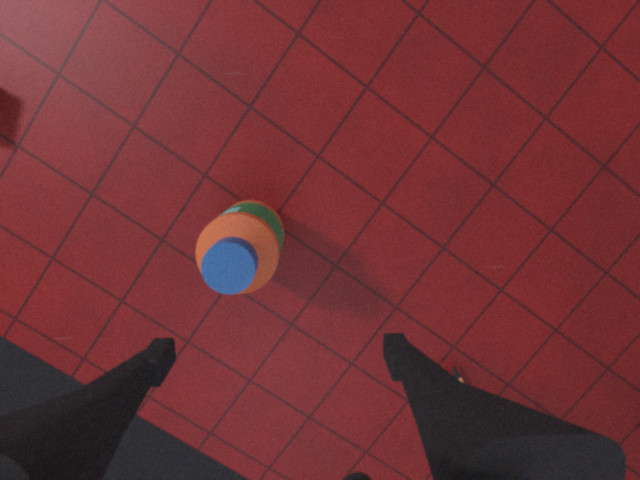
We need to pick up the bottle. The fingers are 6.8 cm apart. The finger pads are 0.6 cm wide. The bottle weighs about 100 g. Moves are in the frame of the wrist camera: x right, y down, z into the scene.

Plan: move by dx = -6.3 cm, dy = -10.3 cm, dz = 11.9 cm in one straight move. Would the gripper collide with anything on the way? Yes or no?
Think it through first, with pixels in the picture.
Path of the gripper's tip: (280, 347) to (194, 128)
Height above the table: 18.0 cm to 4.0 cm
Nothing is in the way.
Answer: No
